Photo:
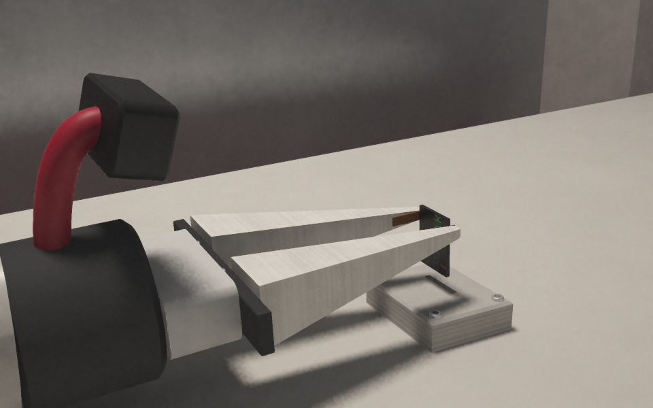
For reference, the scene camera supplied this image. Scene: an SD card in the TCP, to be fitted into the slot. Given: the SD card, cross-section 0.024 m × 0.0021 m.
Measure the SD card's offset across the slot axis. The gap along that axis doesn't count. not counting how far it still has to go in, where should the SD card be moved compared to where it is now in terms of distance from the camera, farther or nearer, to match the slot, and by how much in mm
farther, 2.2 mm

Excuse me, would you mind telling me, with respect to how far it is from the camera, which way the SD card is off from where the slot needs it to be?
Too near the camera

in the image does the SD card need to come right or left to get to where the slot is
right

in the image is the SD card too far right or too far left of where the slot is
too far left

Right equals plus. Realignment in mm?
3.8 mm

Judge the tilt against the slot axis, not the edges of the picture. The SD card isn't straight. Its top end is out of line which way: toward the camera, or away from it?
toward
